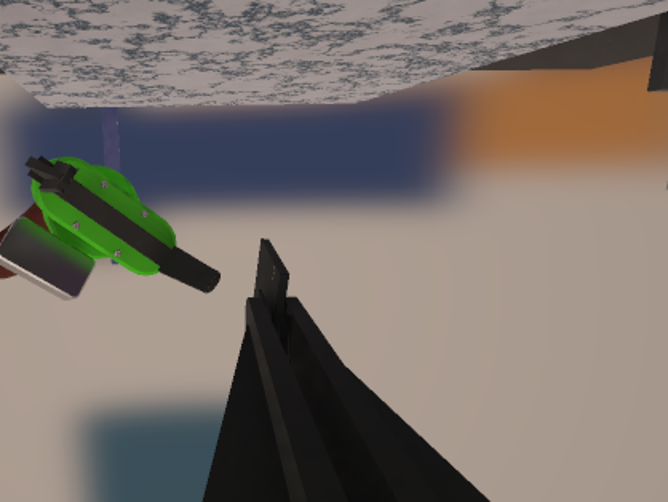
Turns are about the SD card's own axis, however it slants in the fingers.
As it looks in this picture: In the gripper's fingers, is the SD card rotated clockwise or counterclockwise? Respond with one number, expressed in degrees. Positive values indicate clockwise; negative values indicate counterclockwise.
6
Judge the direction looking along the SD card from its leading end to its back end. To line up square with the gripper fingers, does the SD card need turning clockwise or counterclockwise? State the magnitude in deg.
clockwise, 6°
